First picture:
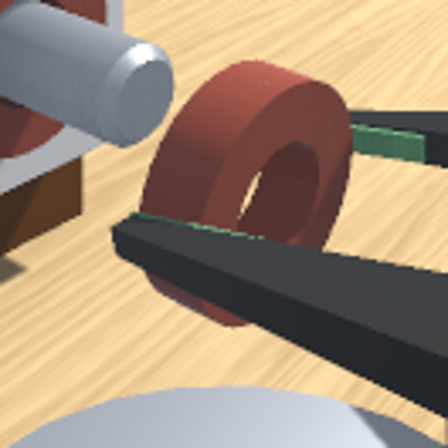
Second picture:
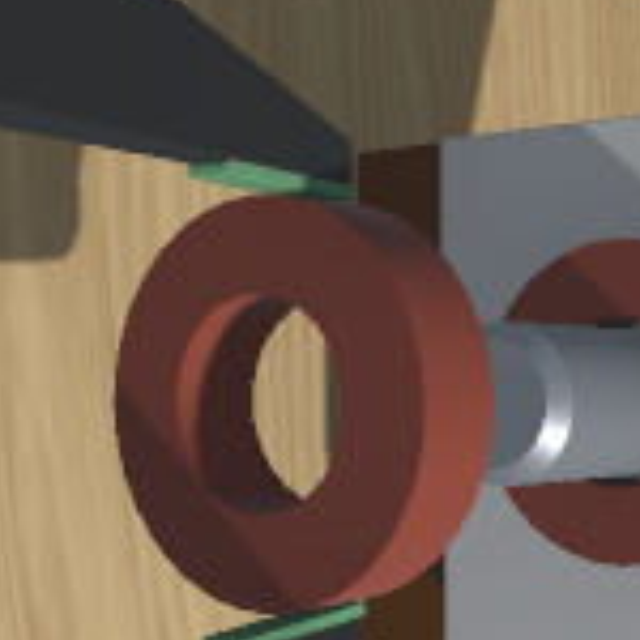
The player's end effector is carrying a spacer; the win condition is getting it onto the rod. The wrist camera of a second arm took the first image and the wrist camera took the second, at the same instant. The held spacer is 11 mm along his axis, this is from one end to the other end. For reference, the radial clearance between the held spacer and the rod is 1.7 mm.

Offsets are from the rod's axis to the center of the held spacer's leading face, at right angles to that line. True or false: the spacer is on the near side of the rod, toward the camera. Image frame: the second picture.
False
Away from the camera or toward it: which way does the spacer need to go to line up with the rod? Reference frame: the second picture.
toward
